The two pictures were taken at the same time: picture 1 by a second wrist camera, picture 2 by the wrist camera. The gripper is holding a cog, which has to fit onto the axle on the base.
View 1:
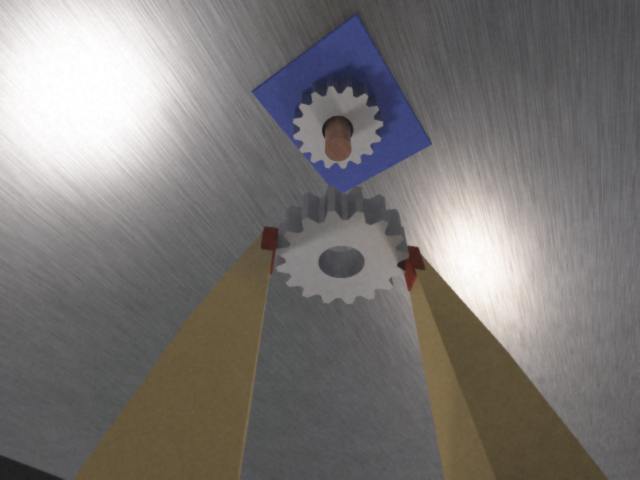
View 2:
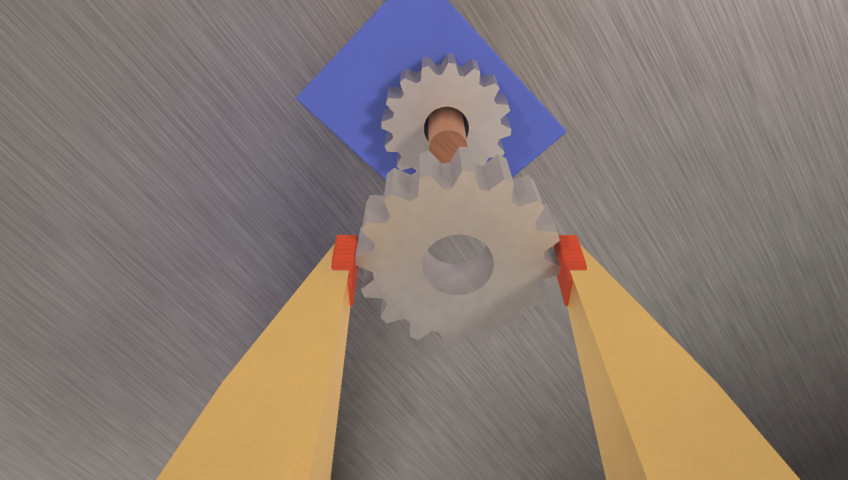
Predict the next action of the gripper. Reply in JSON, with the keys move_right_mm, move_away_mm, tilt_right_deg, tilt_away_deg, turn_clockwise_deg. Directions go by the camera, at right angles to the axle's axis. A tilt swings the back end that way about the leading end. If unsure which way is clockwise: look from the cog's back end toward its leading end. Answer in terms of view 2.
{"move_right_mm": 0.2, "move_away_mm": 1.3, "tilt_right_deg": 0, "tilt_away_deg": 0, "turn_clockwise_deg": 0}
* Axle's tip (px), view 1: (338, 149)
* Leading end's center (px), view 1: (340, 236)
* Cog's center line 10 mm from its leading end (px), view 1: (341, 253)
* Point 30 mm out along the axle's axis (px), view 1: (339, 183)
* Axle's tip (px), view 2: (448, 148)
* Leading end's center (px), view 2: (455, 235)
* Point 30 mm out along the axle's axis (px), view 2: (451, 184)
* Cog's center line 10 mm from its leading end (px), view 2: (457, 255)
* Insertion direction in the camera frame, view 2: [0.00, -0.50, 0.87]
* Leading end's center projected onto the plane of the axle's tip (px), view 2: (447, 145)
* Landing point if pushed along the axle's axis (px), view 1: (338, 152)
